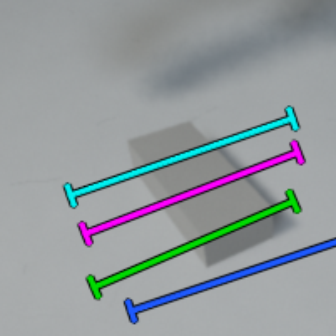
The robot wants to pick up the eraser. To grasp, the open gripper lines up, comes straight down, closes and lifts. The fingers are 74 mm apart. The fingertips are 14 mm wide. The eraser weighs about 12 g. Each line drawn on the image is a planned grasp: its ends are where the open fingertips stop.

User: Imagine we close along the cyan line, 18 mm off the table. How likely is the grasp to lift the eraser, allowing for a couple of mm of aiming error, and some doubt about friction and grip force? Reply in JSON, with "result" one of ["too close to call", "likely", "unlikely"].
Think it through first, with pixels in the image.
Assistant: Open fingertips: (70, 195) and (292, 118)
Way in: clear.
Between the pads: nothing. They close 5 mm short of it.
Answer: {"result": "unlikely"}
